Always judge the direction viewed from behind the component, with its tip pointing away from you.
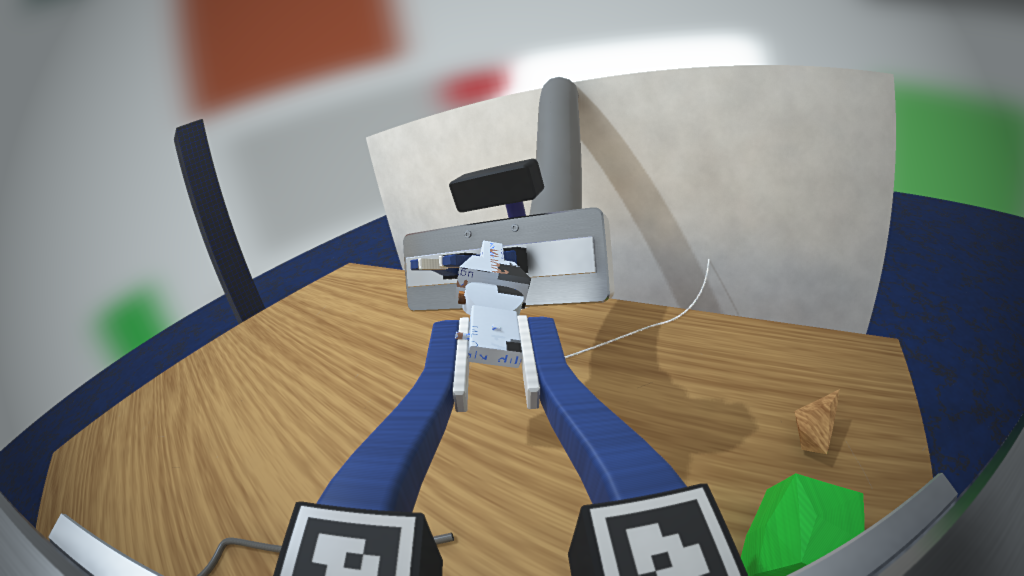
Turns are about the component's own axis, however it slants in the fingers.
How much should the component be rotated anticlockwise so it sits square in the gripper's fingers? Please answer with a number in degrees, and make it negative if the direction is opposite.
12
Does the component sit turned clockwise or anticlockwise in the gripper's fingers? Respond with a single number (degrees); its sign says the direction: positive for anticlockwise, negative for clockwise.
-12
